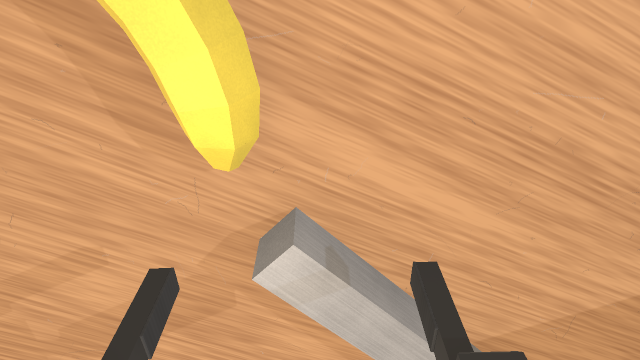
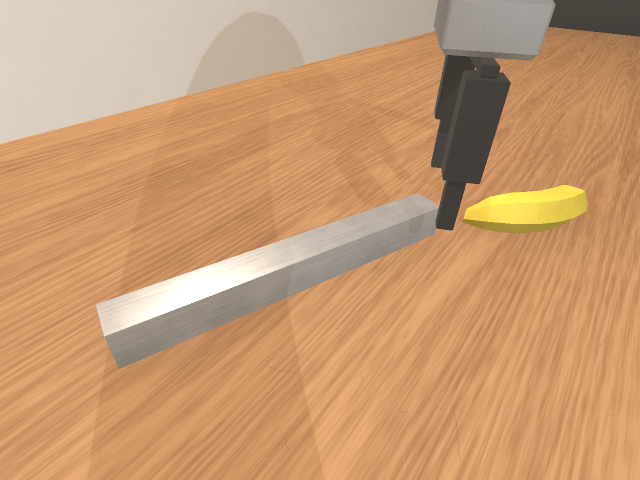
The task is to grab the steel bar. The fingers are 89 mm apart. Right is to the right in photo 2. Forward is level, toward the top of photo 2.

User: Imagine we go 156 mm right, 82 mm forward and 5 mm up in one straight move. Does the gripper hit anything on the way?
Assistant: No
